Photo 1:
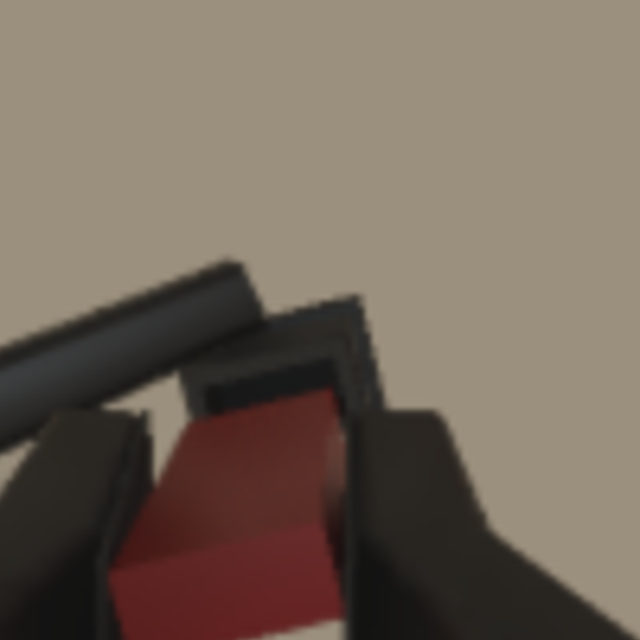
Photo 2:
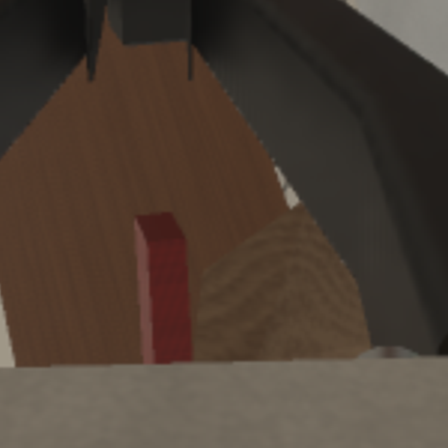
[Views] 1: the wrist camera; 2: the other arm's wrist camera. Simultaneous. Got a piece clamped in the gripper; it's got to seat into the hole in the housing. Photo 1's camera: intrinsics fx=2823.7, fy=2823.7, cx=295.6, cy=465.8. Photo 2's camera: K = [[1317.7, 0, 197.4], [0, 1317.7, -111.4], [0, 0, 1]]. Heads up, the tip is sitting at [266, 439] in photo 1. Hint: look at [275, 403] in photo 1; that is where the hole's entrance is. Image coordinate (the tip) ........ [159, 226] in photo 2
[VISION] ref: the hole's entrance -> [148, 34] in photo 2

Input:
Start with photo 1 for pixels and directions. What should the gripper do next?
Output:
It's lined up and straight, so guide it straight in.
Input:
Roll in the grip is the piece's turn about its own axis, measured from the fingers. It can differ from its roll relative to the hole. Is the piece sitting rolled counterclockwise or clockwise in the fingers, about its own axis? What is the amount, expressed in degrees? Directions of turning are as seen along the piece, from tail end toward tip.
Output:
counterclockwise, 14°
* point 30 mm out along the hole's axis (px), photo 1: [264, 439]
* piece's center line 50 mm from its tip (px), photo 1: [245, 523]
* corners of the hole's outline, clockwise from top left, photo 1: [200, 387], [333, 355], [349, 418], [216, 450]
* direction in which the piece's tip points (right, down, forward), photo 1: [0.02, -0.12, 0.99]
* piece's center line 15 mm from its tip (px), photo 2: [164, 322]
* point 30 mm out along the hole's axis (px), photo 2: [160, 229]
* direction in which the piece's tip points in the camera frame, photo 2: [-0.05, -1.00, -0.08]
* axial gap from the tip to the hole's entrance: 29.6 mm
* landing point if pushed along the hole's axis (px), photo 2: [148, 34]
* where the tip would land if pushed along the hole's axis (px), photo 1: [276, 403]
